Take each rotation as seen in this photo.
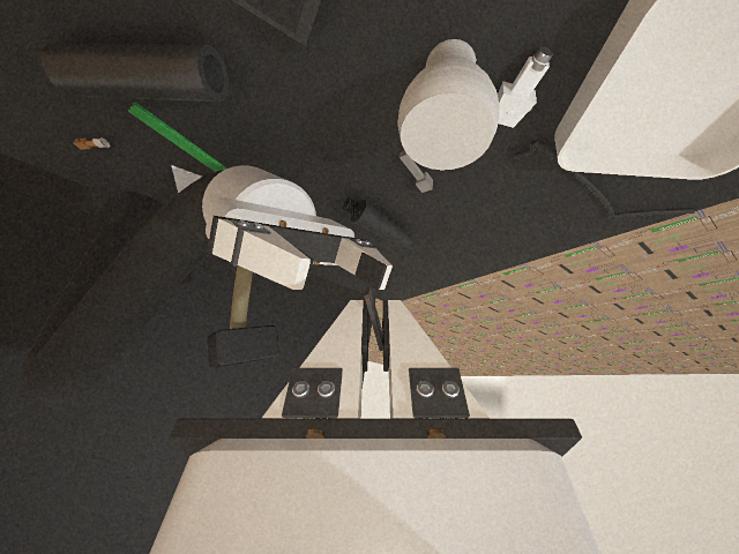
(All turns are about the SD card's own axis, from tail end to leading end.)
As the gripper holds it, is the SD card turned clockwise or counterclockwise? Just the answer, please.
counterclockwise
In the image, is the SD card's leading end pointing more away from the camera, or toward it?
away
